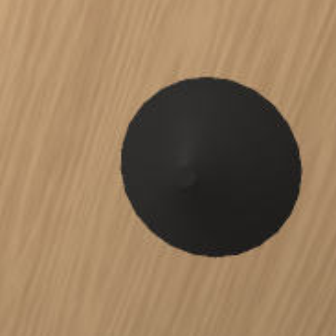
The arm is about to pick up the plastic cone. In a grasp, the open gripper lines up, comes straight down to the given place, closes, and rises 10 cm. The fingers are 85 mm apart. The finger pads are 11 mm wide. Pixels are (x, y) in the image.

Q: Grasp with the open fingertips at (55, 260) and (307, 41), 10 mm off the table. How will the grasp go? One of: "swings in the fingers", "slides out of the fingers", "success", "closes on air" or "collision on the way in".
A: slides out of the fingers
